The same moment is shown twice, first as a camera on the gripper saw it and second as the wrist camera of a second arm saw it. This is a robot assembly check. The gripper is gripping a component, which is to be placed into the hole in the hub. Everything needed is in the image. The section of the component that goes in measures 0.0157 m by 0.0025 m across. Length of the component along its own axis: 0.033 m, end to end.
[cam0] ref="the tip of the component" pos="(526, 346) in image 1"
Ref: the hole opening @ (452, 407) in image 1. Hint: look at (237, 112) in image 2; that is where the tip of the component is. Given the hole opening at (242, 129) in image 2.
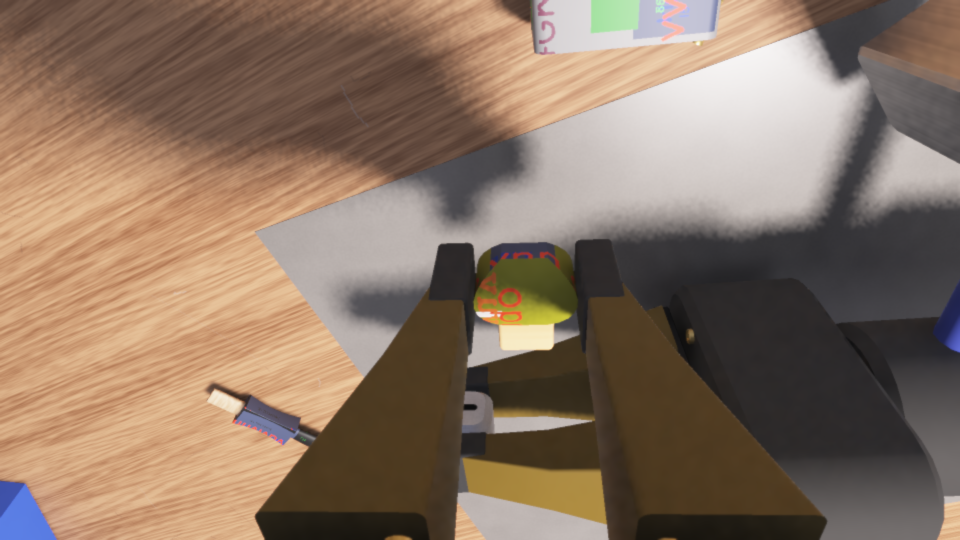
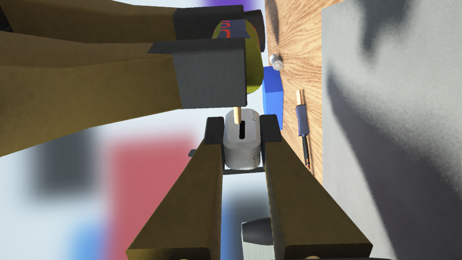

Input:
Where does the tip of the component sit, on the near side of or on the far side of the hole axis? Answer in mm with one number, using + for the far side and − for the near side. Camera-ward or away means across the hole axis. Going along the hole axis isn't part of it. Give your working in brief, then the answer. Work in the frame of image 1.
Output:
Image 1: tip at (526, 346), hole at (452, 407)
Image 2: tip at (237, 112), hole at (242, 129)
Let g be the gap along the axis, d the offset away from image 1's camera, and s the offset to the right in image 1
s ≈ 23.9 mm
In image 1 it looks 14.1 mm out along the axis: 0.69 g + 0.72 d - 0.06 s = 14.1
In image 2 it looks -1.4 mm across the axis (right is positive): 1.0 d + 0.07 s = -1.4
Solving: g = 25.7 mm, d = -3.1 mm
Answer: -3.1

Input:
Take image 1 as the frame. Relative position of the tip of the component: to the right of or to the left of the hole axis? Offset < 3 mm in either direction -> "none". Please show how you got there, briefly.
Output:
Tip at (526, 346), hole at (452, 407)
Gap along the axis ≈ 25.9 mm
Pushed straight in, it lands at (527, 408)
Its miss has a component of 74.8 px right
Scale that way ≈ 3.13 px/mm
Offset = 74.8 / 3.13 = 23.9 mm
Answer: Right

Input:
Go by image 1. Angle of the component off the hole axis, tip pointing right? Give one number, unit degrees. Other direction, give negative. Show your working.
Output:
Tip at (526, 346)
30 mm back along its center line: (524, 261)
If it were straight, that would be at (524, 261)
The difference has a component of 0.0 px left
At about 3.78 px/mm, that's 0.0 / 3.78 = 0.0 mm
Its back end leans asin(0.0 / 30) = 0° that way
Answer: 0

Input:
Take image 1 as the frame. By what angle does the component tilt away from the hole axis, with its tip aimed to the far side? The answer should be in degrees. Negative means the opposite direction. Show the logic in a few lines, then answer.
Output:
If it were straight, the component would be seen about 49° from end-on
It's seen about 49° from end-on
Its back end leans 49 - 49 = 0°
Answer: 0
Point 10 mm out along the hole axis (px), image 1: (449, 384)
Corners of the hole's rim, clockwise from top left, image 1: (429, 403), (477, 404), (476, 410), (428, 410)
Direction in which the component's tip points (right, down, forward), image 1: [0.06, 0.83, 0.55]
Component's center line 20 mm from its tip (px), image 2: (235, 64)
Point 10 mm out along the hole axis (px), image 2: (241, 113)
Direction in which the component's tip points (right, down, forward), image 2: [0.06, 0.80, 0.59]
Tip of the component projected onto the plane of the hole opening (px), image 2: (240, 161)

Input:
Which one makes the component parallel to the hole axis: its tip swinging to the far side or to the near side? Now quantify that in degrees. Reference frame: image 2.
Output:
0 degrees
